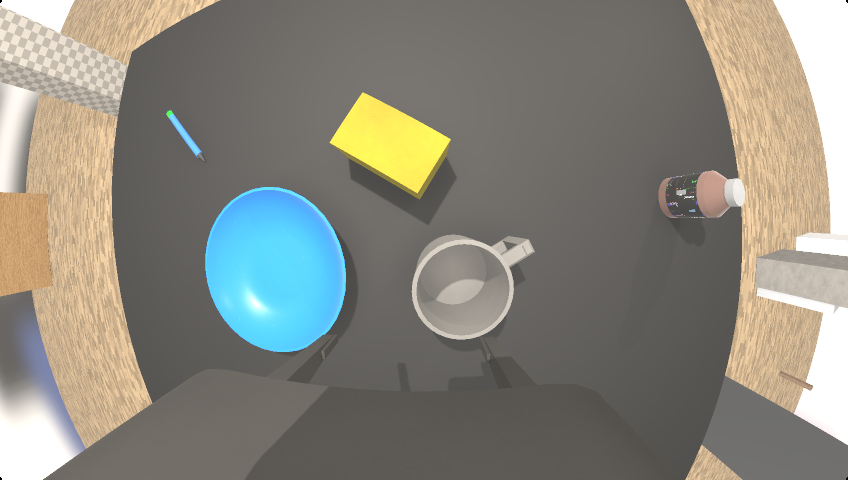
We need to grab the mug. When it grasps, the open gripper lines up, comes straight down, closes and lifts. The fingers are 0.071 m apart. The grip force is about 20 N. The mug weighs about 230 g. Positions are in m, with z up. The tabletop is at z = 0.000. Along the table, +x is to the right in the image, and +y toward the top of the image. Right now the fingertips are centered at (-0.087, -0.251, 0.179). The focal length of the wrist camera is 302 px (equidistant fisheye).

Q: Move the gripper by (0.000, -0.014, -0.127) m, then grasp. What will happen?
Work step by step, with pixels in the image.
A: Open fingertips: (378, 302) and (455, 302)
Their height above the table: 0.052 m
Way in: clear.
The fingers overlap it by 0.045 m from their tips.
Width at the pads: 0.006 m
Once gripped, the pads press on it head-on.
Weight: about 230 g
Center of mass: (462, 274), 0.043 m horizontally from the middle of where it's gripped
The pads can hold that.
Answer: It's held firmly, and lifts cleanly.

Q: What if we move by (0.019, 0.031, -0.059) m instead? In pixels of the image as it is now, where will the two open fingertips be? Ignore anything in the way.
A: (388, 264) and (494, 263)

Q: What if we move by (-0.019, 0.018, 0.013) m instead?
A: (289, 309) and (442, 314)

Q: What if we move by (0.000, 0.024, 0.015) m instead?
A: (325, 300) and (486, 302)

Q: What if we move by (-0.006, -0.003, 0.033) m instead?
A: (303, 372) and (476, 378)

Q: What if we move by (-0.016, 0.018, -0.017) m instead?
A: (317, 296) and (445, 298)

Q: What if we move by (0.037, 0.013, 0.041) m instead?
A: (404, 350) and (588, 340)

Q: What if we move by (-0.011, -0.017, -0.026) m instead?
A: (334, 347) and (452, 350)

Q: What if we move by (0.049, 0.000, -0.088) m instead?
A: (432, 298) and (520, 296)
